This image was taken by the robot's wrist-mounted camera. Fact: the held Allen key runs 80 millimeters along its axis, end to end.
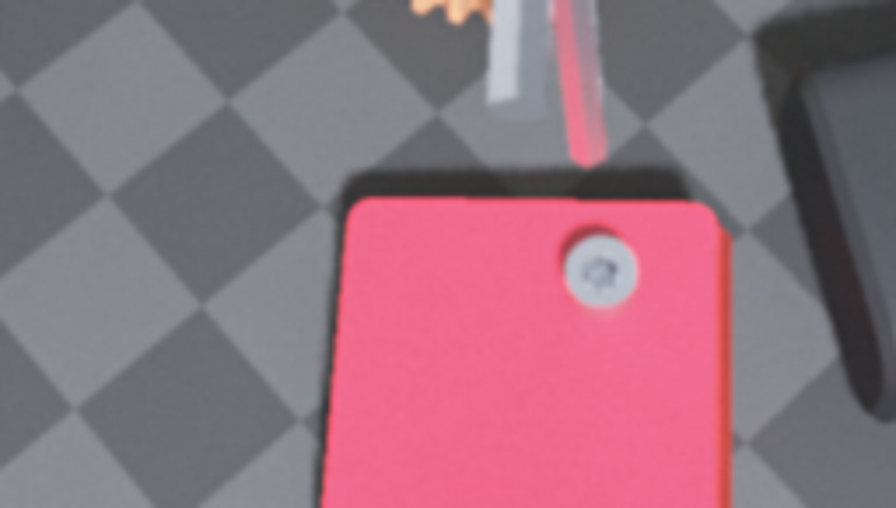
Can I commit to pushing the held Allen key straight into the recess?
Yes. It's lined up and straight, so guide it straight in.
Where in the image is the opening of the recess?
[601, 271]
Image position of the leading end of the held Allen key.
[589, 149]
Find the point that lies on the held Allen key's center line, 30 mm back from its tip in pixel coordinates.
[574, 15]
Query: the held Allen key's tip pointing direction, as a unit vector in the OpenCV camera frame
[0.02, 0.46, 0.89]
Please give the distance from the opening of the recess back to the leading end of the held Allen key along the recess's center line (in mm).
37 mm
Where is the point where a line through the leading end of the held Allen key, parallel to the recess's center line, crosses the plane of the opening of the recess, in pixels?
[601, 272]
